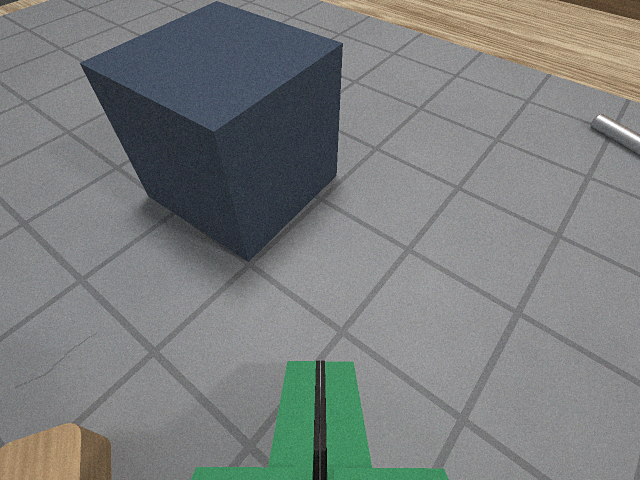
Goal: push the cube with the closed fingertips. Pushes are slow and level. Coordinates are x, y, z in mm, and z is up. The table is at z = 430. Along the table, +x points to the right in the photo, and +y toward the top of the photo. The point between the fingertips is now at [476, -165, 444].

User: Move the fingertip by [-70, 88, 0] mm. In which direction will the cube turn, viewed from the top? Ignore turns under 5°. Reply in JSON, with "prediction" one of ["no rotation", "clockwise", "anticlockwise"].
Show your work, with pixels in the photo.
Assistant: The push goes from [320, 385] to [146, 162].
In the photo, it goes mostly up.
The center of mass is at [232, 129]. Projected to the push's height, it's at [239, 160].
The push's line passes left of the center of mass.
Pushing up, left of the center of mass, turns it clockwise.
Answer: {"prediction": "clockwise"}

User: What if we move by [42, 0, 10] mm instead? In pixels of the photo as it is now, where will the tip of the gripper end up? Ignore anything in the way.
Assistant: [496, 372]
